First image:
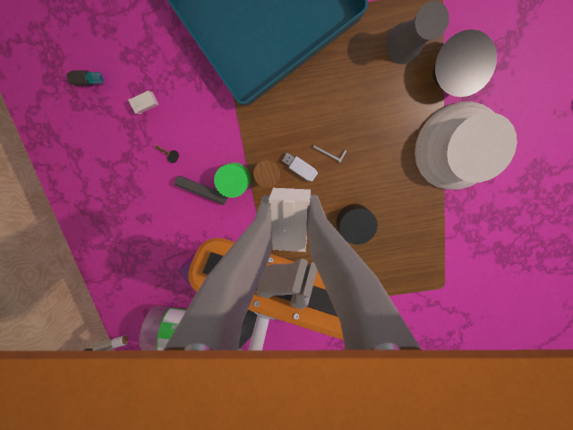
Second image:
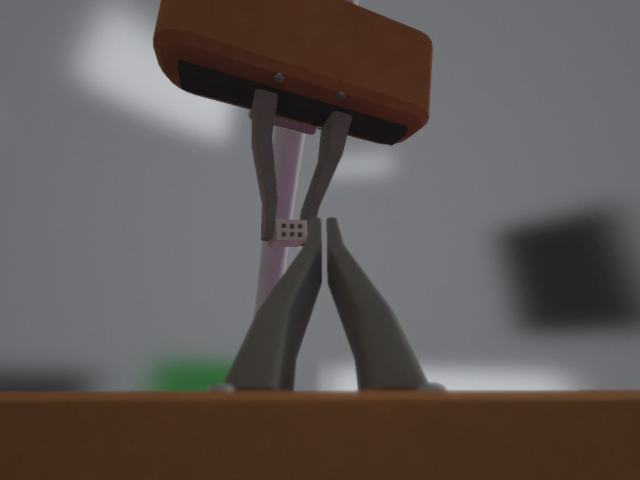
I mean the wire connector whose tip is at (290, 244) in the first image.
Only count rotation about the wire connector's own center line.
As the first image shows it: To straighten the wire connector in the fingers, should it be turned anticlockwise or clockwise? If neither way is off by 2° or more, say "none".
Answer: anticlockwise
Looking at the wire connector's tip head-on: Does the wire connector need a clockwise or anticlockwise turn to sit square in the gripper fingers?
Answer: clockwise
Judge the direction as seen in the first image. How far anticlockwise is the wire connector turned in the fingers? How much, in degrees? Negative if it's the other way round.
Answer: -7
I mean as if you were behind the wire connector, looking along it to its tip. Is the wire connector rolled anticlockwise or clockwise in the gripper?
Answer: clockwise
